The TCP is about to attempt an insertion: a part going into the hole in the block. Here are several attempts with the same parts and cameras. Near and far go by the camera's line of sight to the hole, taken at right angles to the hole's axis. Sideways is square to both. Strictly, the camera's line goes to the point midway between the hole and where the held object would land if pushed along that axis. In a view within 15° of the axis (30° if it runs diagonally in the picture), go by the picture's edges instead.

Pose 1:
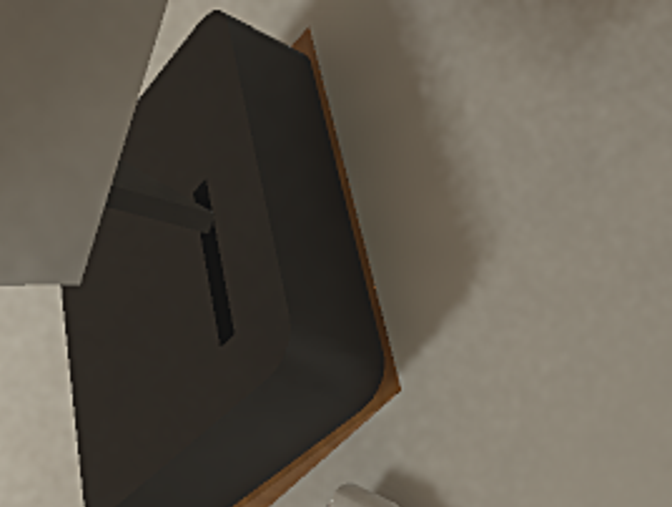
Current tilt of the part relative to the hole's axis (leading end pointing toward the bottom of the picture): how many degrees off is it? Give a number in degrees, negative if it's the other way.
-6
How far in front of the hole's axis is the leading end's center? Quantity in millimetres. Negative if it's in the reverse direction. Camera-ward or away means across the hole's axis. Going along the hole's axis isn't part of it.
+3.9
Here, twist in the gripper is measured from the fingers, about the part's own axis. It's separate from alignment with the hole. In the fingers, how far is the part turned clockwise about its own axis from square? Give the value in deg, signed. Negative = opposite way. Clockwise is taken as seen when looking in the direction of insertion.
-30
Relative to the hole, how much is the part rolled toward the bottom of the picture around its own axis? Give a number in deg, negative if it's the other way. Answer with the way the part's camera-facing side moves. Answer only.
-33

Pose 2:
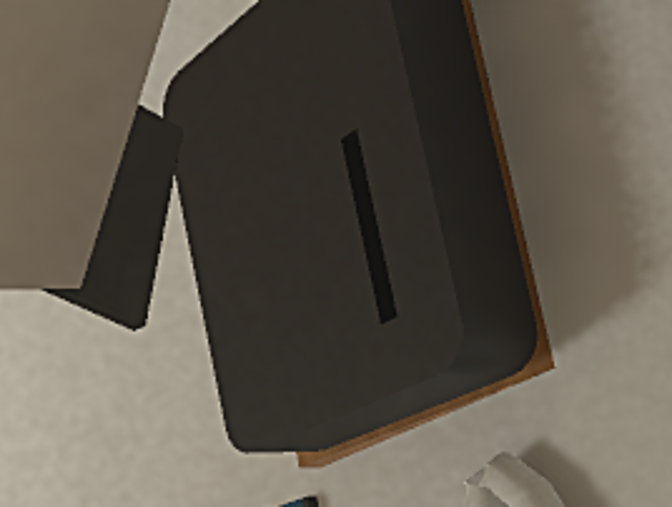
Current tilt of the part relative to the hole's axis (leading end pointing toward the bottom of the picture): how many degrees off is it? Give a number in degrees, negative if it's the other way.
+18
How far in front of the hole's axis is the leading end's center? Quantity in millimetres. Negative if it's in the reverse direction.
-1.1
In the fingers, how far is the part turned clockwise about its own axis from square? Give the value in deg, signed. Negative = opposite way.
+24
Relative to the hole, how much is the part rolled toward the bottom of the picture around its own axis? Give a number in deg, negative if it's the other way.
+8

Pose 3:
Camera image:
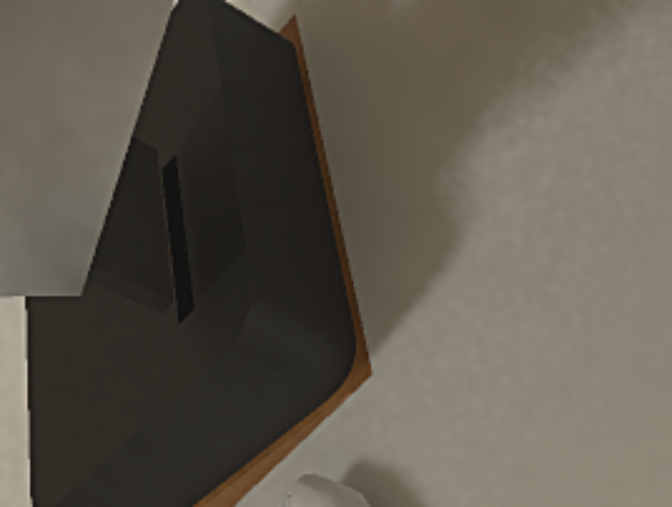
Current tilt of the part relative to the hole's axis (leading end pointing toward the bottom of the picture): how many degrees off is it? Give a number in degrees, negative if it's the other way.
0
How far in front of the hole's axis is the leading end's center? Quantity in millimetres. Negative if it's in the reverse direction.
0.0
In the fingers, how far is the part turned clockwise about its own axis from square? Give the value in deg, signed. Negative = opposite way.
0
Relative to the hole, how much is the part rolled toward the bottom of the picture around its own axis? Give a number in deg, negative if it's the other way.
0

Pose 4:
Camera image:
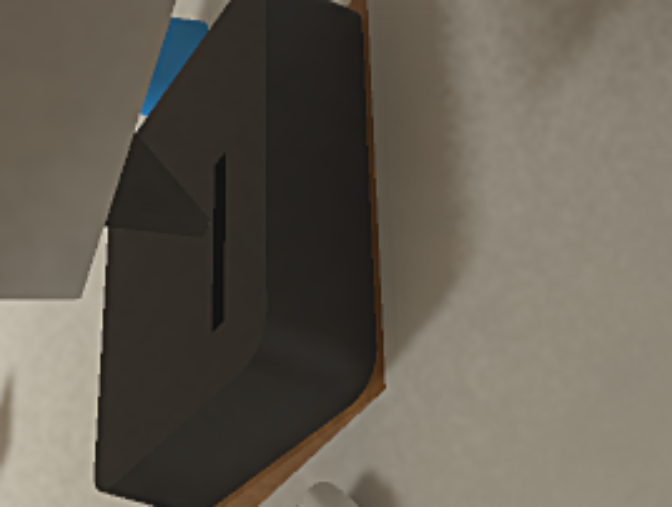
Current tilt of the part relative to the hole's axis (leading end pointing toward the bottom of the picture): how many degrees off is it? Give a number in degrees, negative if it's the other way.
-10
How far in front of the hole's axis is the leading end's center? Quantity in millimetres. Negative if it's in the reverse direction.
+4.5
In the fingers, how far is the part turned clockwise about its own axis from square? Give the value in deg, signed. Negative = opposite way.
-18
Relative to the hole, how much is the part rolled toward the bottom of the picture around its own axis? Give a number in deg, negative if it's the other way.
-27

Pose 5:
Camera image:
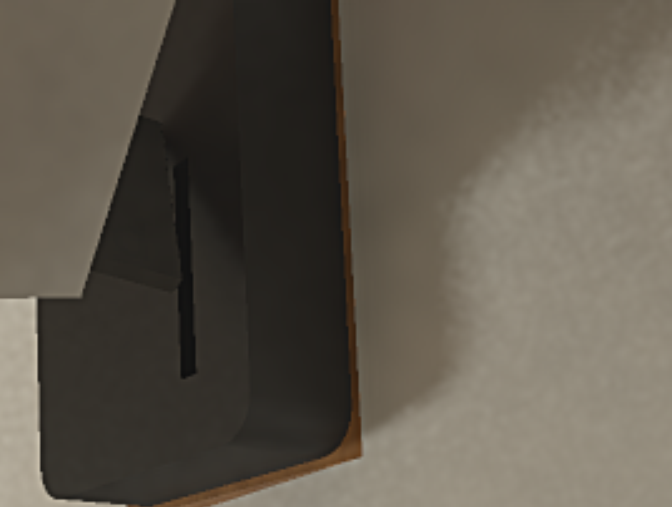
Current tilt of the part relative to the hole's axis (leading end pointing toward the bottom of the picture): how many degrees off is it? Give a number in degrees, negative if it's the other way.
+3
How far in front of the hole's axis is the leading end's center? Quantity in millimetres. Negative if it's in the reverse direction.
-2.6
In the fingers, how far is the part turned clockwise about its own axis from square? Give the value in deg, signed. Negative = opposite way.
+1
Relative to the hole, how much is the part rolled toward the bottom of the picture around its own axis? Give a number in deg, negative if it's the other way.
-21

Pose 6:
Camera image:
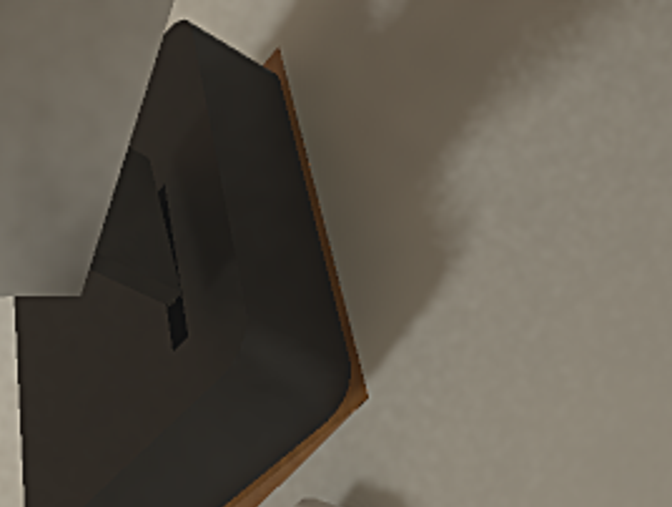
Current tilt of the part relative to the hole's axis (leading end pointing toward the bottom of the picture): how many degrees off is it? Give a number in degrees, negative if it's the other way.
0
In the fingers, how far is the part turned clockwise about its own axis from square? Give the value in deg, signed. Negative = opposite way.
-7
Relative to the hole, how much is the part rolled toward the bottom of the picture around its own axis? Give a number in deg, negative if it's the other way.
-4
